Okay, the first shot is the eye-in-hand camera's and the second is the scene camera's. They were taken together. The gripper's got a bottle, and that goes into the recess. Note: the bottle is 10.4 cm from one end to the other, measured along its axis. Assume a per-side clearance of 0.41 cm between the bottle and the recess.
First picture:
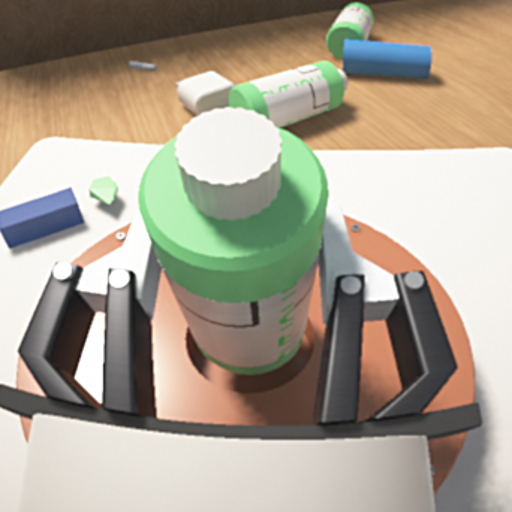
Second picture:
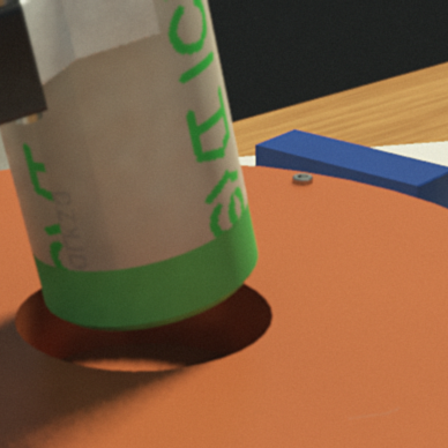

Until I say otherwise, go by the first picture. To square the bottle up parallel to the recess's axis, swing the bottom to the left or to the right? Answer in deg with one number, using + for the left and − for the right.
1
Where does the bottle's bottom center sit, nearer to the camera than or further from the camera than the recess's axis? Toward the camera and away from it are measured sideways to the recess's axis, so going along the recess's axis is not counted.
Further
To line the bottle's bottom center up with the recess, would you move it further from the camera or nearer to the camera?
Nearer
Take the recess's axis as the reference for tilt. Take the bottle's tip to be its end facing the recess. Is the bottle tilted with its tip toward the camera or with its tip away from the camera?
It's tilted 11° with its tip away from the camera.
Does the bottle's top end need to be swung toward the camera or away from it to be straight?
The top end needs to be swung away from the camera.
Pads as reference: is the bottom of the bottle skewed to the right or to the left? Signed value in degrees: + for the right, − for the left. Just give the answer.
0
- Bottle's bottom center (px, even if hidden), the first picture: [249, 324]
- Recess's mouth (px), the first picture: [249, 336]
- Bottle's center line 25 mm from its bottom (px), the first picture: [246, 300]
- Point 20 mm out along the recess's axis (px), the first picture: [247, 311]
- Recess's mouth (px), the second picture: [143, 314]
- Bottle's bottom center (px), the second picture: [152, 282]
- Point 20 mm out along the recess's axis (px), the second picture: [140, 221]
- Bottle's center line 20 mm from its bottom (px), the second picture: [131, 191]
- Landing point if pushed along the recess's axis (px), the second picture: [152, 313]
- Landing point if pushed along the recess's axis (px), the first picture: [249, 332]
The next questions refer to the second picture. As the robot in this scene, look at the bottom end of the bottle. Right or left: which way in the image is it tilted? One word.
right
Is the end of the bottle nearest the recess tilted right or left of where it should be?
right
